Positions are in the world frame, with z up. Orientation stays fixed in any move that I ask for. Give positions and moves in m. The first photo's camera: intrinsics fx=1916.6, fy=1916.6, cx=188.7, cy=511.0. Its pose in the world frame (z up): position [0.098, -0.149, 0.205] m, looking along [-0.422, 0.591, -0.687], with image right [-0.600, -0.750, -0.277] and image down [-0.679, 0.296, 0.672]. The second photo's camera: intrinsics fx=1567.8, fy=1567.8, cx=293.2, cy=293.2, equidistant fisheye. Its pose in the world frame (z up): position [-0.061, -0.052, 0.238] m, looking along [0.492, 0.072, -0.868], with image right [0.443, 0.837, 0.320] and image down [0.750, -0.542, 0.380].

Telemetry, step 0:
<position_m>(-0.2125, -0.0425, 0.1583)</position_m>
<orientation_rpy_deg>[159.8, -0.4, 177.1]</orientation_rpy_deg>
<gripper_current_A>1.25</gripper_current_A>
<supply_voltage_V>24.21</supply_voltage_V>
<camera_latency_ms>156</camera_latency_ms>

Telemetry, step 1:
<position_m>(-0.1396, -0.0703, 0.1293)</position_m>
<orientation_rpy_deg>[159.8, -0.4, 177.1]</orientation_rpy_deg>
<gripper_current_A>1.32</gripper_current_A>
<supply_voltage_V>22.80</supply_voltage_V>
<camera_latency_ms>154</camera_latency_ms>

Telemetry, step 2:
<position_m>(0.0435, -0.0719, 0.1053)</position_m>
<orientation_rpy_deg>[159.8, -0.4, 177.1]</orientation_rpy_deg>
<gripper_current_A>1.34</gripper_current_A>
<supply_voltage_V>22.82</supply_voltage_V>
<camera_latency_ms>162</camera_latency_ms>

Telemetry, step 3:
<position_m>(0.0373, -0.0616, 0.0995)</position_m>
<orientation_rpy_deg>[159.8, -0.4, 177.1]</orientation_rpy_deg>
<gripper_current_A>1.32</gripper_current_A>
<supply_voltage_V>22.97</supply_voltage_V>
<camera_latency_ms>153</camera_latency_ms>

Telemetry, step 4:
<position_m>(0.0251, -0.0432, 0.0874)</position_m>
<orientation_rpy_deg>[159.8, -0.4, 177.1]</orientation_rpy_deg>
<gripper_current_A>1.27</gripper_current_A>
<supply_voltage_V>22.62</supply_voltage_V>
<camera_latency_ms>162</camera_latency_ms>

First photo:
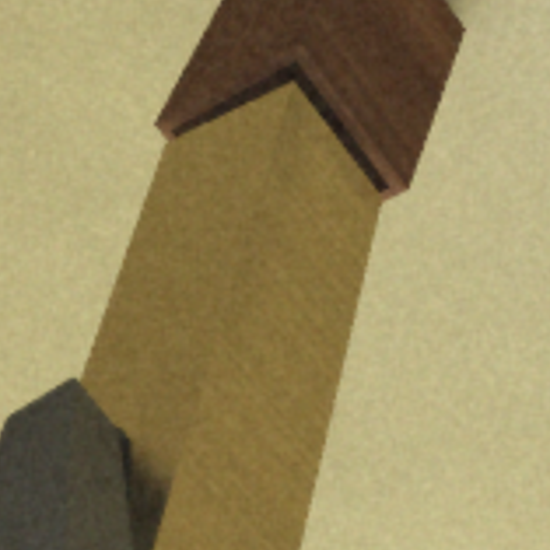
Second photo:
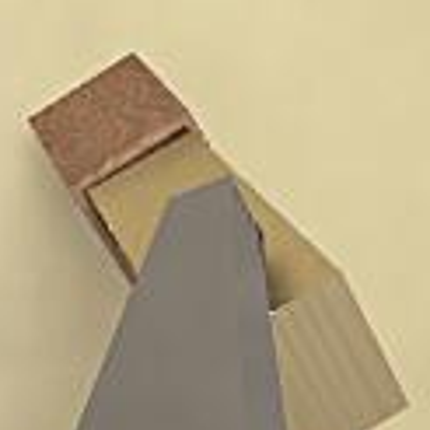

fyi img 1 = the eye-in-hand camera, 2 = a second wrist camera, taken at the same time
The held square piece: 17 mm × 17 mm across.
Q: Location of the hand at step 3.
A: (0.0373, -0.0616, 0.0995)
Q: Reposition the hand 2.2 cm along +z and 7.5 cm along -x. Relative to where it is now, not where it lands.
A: (-0.0750, 0.0000, 0.0220)
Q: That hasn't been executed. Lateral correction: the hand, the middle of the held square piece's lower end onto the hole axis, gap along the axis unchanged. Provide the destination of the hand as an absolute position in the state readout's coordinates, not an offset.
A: (0.0251, -0.0432, 0.0874)
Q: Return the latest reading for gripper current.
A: 1.27 A
